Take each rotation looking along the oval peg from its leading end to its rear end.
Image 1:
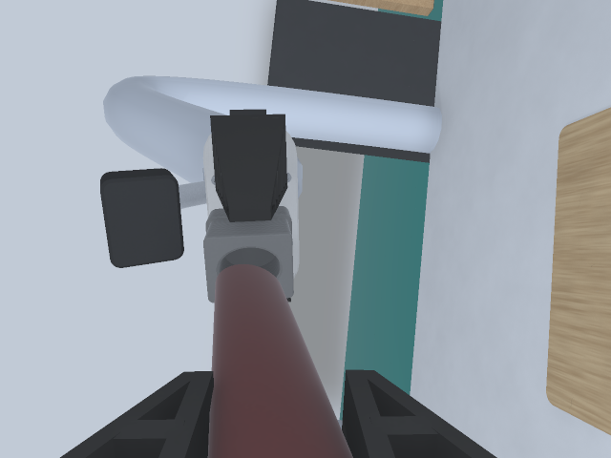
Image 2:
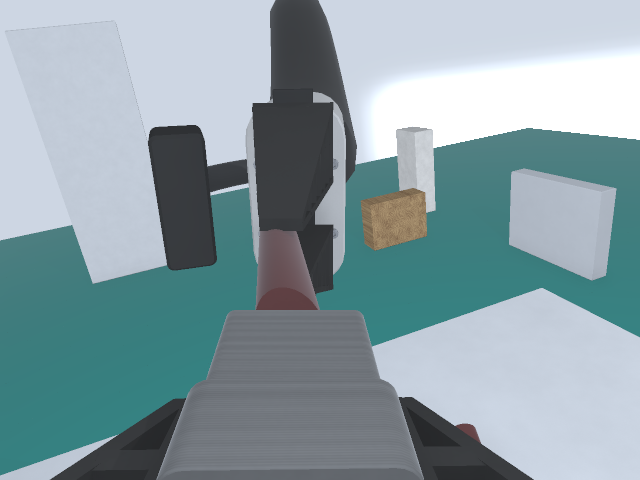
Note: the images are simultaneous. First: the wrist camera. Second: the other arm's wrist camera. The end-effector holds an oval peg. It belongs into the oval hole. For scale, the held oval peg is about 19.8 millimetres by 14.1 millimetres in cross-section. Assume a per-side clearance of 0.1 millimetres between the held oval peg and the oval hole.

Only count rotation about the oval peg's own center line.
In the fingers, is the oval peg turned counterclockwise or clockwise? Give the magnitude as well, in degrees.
counterclockwise, 22 deg
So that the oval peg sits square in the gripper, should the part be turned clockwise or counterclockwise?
clockwise
